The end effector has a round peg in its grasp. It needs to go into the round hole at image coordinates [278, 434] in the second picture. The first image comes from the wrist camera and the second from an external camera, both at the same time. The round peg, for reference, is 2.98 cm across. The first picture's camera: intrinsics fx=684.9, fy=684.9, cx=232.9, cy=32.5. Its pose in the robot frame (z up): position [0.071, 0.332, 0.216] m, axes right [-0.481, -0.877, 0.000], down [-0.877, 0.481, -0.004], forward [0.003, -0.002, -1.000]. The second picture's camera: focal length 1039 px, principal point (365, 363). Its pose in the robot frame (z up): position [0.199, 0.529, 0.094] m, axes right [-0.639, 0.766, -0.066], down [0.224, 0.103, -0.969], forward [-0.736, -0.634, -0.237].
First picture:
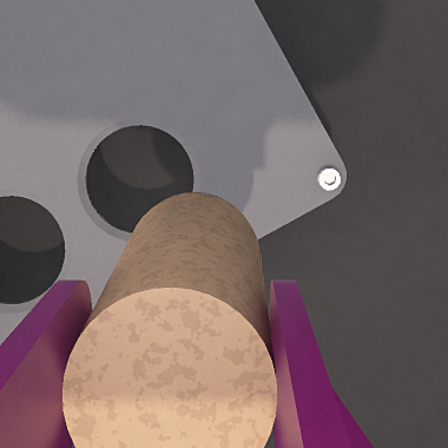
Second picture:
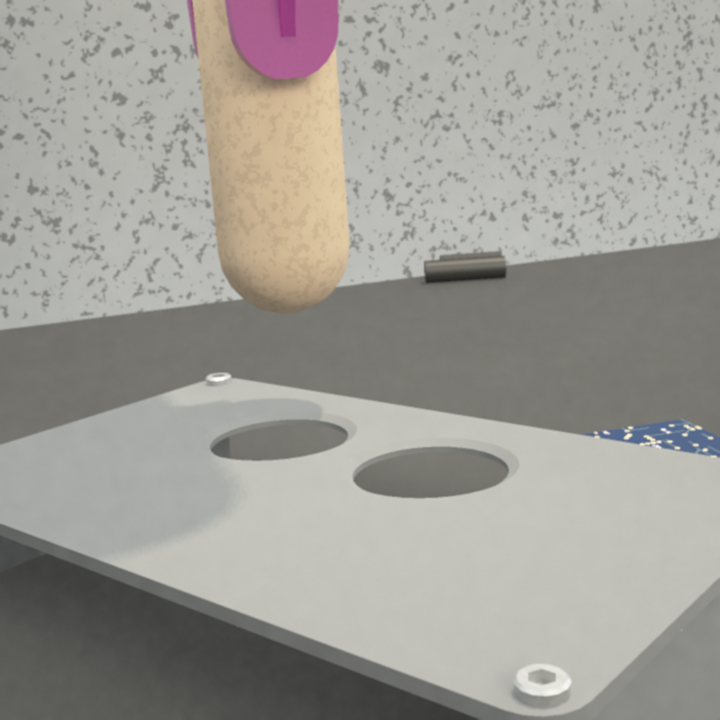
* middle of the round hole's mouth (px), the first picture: (139, 180)
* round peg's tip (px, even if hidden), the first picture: (197, 241)
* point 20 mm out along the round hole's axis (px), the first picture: (127, 197)
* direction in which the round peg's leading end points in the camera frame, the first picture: [0.00, 0.00, 1.00]
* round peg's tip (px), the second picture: (289, 310)
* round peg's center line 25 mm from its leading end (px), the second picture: (279, 201)
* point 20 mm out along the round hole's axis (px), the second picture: (270, 344)
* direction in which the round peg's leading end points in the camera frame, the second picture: [0.07, 0.97, 0.24]
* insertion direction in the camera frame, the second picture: [0.07, 0.97, 0.24]
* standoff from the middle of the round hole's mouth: 23.4 mm
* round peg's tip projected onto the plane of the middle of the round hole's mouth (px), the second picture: (297, 408)
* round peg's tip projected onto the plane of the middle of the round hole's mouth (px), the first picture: (201, 215)

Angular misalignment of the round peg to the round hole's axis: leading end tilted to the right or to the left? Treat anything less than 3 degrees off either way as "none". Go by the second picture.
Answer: none

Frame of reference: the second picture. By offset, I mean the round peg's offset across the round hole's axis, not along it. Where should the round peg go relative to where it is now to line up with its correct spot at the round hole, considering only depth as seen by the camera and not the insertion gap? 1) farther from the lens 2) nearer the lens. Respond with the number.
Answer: 2

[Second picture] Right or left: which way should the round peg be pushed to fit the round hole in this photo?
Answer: It should be pushed to the left.

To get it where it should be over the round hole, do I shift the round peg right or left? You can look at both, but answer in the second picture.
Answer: left

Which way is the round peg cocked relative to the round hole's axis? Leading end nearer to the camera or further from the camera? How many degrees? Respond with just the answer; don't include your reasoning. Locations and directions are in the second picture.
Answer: 0.0 degrees
